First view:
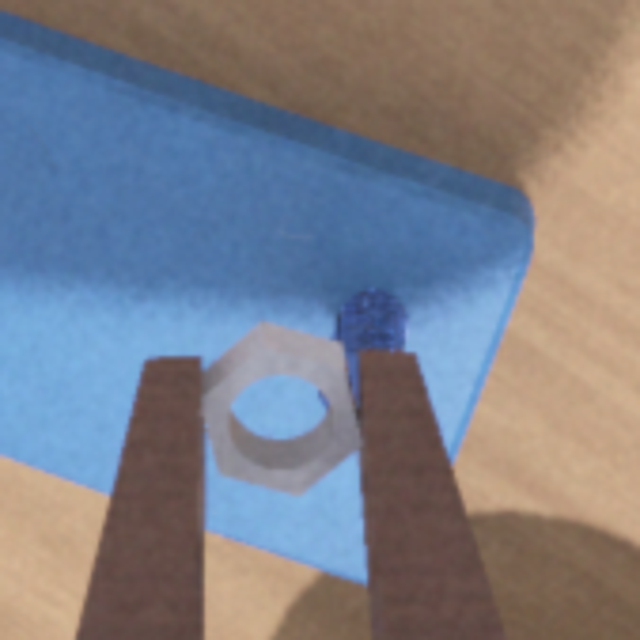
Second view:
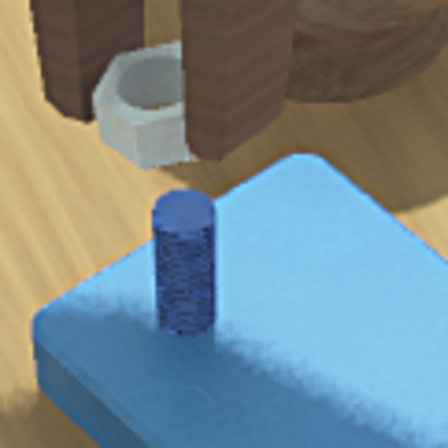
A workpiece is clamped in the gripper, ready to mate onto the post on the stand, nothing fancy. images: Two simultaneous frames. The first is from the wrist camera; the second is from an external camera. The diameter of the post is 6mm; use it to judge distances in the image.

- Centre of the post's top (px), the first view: (354, 388)
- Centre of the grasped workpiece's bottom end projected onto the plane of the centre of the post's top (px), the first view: (313, 303)
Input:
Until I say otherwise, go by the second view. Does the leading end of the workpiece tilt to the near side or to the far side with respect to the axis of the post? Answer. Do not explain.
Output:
Near side
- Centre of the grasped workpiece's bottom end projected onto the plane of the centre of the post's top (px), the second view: (171, 271)
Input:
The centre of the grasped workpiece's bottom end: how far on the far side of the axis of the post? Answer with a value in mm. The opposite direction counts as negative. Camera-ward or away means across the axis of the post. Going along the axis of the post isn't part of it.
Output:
-8
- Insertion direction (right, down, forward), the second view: [-0.02, 0.58, 0.81]
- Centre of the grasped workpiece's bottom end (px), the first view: (280, 393)
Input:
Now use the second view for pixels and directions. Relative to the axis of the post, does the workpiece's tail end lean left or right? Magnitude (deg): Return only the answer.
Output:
Left, 7°
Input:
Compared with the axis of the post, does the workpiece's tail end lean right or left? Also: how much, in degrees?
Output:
Left, 7°
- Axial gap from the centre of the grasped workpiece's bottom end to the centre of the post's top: 18 mm
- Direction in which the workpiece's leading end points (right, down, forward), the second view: [0.11, 0.65, 0.75]
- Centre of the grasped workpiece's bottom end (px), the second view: (166, 130)
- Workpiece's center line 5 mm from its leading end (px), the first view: (281, 422)
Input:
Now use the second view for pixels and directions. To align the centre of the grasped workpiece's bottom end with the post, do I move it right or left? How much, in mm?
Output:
Right, 1 mm
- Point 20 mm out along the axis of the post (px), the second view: (178, 49)
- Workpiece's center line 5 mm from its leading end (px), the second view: (157, 83)
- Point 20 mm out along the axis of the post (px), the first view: (322, 500)
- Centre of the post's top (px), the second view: (183, 210)
